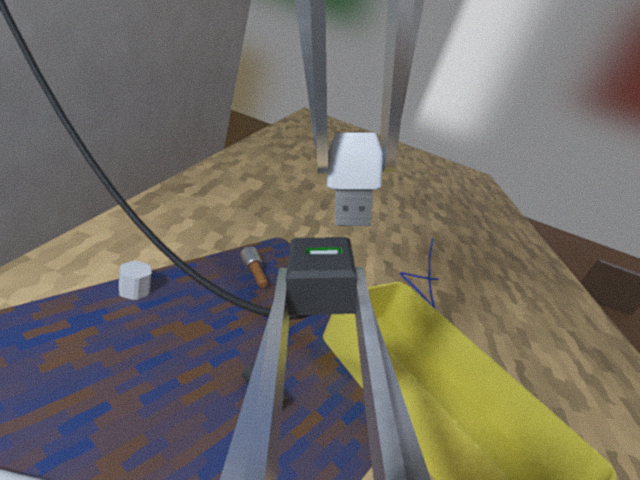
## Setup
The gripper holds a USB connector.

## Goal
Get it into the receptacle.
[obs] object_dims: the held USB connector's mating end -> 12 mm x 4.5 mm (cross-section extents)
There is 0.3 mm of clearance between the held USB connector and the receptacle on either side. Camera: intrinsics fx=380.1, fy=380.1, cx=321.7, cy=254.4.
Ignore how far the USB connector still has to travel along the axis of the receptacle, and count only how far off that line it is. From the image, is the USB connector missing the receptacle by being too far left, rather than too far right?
No
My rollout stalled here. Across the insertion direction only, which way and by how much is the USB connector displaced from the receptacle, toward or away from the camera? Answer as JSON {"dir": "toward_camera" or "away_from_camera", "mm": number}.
{"dir": "toward_camera", "mm": 3.2}
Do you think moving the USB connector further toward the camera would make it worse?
Yes
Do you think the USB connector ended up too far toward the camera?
Yes
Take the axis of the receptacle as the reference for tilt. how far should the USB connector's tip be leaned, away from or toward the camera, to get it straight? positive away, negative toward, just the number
+16°
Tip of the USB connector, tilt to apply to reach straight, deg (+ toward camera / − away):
-16°
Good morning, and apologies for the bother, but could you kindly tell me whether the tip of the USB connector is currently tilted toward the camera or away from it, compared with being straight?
Toward
